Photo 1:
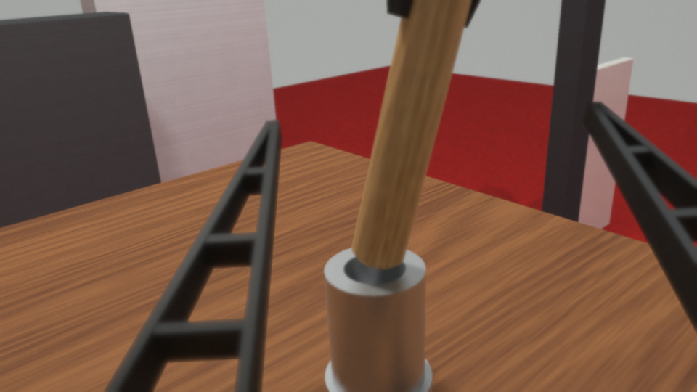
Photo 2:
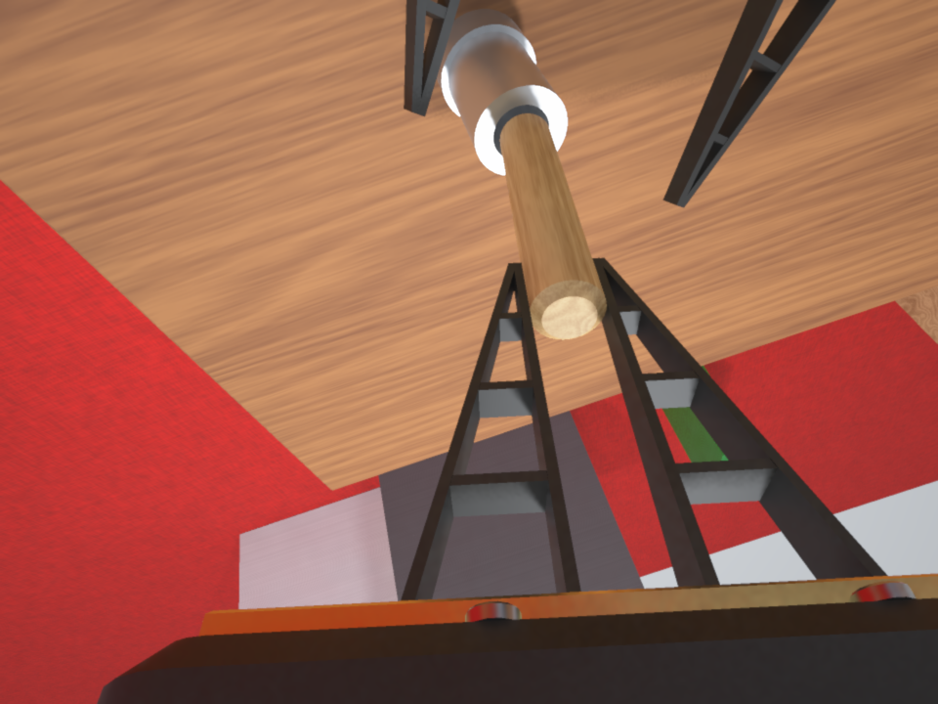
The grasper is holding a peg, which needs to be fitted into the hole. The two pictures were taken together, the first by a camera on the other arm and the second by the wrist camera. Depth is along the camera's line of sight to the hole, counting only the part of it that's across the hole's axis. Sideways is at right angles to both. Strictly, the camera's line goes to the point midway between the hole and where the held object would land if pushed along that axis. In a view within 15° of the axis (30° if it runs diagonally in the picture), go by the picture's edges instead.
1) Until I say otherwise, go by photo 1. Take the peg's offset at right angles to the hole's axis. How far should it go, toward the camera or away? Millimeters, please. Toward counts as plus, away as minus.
-0.8 mm
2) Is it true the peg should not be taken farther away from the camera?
No
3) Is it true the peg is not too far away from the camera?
Yes
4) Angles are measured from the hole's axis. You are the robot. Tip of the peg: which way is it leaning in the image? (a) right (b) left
b
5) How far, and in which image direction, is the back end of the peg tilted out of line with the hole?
13° to the right
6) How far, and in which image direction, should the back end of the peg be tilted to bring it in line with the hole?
13° to the left
